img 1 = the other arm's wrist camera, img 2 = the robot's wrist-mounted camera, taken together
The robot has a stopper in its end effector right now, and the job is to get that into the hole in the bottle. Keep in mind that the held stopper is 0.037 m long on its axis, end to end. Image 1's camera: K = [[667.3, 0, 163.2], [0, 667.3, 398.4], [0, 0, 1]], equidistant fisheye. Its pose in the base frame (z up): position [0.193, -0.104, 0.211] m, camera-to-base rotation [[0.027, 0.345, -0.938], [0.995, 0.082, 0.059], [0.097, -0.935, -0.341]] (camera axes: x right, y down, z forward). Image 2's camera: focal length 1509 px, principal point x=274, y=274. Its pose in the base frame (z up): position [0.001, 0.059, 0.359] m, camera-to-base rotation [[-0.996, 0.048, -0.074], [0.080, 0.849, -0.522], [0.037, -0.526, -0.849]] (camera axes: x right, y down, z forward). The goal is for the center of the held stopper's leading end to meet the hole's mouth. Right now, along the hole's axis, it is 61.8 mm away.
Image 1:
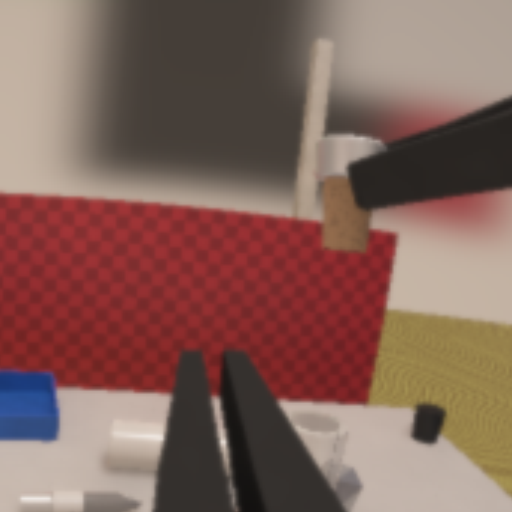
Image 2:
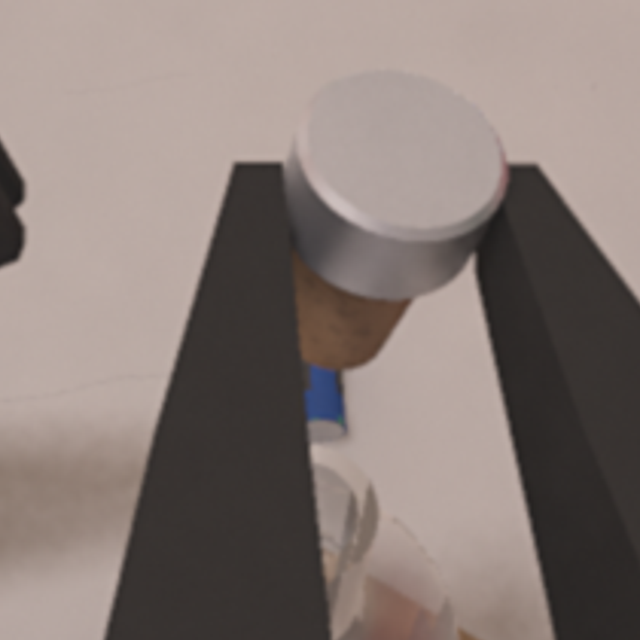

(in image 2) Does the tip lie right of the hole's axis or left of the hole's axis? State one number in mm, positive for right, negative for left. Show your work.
Tip at x=333, y=322, hole at x=305, y=511
Gap along the axis ≈ 61.8 mm
Pushed straight in, it lands at x=306, y=511
Its miss has a component of 0.9 px right
Scale that way ≈ 6.13 px/mm
Offset = 0.9 / 6.13 = 0.1 mm
So: 0.1

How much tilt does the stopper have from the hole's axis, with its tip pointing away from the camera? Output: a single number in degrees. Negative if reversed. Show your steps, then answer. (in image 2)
Tip at x=333, y=322
30 mm back along its center line: x=390, y=182
If it were straight, that would be at x=352, y=188
The difference has a component of 12.7 px away from the camera
At about 7.27 px/mm, that's 12.7 / 7.27 = 1.7 mm
Its tail end leans asin(1.7 / 30) = 3° that way, so its tip points toward the camera
So: -3

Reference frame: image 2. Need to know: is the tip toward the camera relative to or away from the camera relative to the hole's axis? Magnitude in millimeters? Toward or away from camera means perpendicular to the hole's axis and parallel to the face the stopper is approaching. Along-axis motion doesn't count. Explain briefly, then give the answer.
Image 2: tip at x=333, y=322, hole at x=305, y=511
Image 1: tip at x=344, y=250, hole at x=315, y=422
Let g be the gap along the axis, d the offset away from image 2's camera, and s the offset to the right in image 2
s ≈ 0.1 mm
In image 2 it looks 24.3 mm out along the axis: 0.39 g + 0.92 d = 24.3
In image 1 it looks 58.1 mm out along the axis: 0.94 g - 0.03 d + 0.34 s = 58.1
Solving: g = 61.8 mm, d = 0.2 mm
So: away, 0.2 mm

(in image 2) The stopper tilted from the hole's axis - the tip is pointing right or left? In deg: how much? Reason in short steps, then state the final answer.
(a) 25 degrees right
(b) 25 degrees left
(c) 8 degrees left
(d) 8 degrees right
Tip at x=333, y=322
30 mm back along its center line: x=390, y=182
If it were straight, that would be at x=352, y=188
The difference has a component of 37.3 px right
At about 8.94 px/mm, that's 37.3 / 8.94 = 4.2 mm
Its tail end leans asin(4.2 / 30) = 8° that way, so its tip points left
So: c
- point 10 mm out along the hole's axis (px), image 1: x=320, y=396
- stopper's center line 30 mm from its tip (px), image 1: x=350, y=161
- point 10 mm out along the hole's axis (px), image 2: x=309, y=486
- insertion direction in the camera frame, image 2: [-0.04, 0.53, 0.85]
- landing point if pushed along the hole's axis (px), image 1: x=315, y=422
